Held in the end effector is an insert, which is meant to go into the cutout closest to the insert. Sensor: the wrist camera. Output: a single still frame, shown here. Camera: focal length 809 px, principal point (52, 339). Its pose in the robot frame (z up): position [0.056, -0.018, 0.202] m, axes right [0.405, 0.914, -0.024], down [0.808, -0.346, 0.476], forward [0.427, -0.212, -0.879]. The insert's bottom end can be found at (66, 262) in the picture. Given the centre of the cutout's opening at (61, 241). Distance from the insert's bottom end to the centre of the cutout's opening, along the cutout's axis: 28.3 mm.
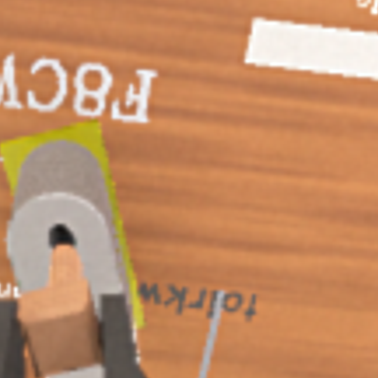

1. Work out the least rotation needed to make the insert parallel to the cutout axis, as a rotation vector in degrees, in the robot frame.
[1, 3, 0]
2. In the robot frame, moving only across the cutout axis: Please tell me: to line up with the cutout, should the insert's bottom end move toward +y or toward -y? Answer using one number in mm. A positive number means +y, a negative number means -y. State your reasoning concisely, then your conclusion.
Move to the right ≈ -1.0 mm, along [0.43, 0.91, 0.00]
Move away from the viewer ≈ 7.2 mm, along [0.91, -0.43, 0.00]
y: -1.0 × 0.91 + 7.2 × -0.43 = -4.0 mm
Answer: -4.0
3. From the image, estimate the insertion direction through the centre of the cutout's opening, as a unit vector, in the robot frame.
[0.00, 0.00, -1.00]
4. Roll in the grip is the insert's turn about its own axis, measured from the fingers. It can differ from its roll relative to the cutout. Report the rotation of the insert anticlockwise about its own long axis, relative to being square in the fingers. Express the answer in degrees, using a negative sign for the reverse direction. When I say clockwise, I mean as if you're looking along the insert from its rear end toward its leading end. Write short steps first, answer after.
Across its leading end, its midline runs from (54, 265) to (78, 259)
Square in the fingers, that would run from (54, 263) to (78, 262)
So it's rolled about 11° anticlockwise
Answer: +11
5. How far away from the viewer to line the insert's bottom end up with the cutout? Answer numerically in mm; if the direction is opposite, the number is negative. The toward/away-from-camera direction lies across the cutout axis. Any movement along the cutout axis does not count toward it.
+7.2
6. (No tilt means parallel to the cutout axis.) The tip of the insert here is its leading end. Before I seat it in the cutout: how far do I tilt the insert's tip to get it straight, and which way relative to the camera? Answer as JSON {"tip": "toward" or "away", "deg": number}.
{"tip": "toward", "deg": 3}
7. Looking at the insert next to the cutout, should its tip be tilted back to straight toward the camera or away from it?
Its tip should be tilted back toward the camera.
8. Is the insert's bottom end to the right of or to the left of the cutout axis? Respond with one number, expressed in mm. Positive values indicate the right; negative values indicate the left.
+1.0
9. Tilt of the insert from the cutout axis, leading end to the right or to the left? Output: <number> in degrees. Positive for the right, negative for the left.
+1
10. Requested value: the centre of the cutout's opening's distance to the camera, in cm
16.8 cm
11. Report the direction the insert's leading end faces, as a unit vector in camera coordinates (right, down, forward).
[0.04, -0.42, 0.91]
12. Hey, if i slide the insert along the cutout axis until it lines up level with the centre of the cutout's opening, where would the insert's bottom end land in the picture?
(67, 207)
